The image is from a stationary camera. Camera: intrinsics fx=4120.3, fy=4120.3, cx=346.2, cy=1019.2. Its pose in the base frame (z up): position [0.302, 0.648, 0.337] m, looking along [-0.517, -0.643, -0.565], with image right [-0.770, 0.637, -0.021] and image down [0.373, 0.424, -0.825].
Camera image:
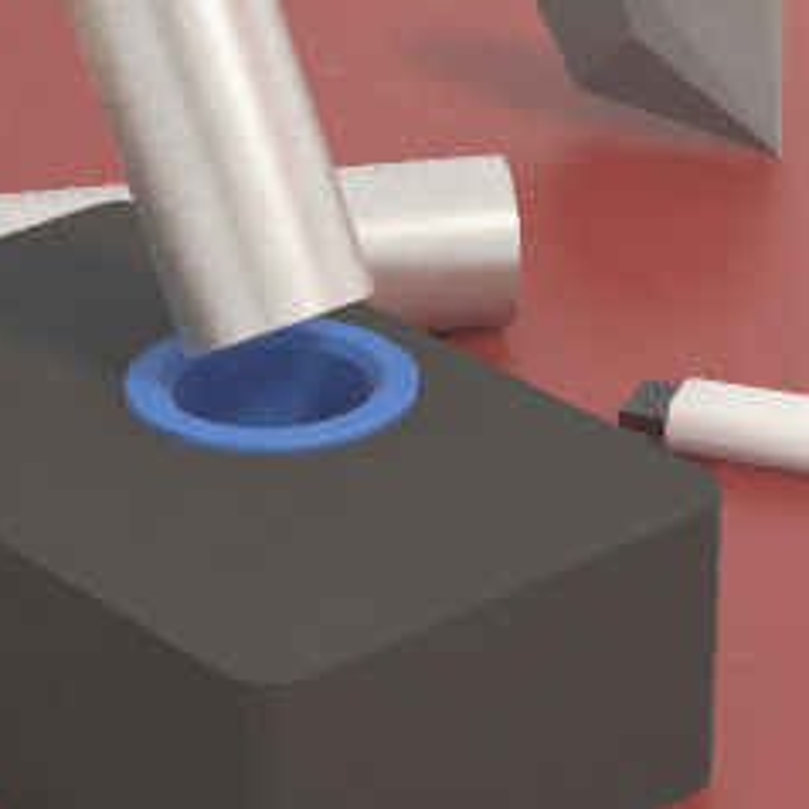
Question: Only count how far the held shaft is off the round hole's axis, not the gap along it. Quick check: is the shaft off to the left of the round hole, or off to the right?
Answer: It's off to the right.
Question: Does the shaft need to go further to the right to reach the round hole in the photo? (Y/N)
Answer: N
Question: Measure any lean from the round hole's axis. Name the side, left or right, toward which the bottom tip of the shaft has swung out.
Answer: right
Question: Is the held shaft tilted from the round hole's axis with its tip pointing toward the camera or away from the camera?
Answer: toward
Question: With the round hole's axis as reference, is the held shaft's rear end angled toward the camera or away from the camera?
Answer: away
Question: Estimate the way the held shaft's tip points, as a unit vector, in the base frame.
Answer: [0.01, 0.49, -0.87]
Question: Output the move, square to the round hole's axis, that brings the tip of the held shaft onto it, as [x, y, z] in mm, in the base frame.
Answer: [2.8, 0.5, 0.0]
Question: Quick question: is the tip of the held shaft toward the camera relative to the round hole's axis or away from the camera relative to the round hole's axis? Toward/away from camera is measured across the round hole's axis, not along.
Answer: away
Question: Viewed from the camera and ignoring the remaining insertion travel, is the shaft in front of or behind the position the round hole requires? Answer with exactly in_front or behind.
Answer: behind
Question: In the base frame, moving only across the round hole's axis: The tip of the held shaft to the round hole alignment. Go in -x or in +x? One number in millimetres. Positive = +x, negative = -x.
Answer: 2.8
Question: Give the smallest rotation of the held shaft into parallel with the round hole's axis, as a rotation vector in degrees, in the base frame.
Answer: [-29, 0, 0]
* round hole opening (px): (271, 377)
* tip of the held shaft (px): (281, 325)
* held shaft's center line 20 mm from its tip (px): (240, 203)
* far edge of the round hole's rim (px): (269, 334)
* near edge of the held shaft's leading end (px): (269, 331)
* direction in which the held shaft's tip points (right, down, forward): [0.32, 0.93, 0.18]
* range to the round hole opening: 66.3 cm
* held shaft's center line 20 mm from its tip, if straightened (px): (277, 207)
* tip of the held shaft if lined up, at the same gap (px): (269, 331)
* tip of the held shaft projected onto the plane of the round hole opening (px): (283, 371)
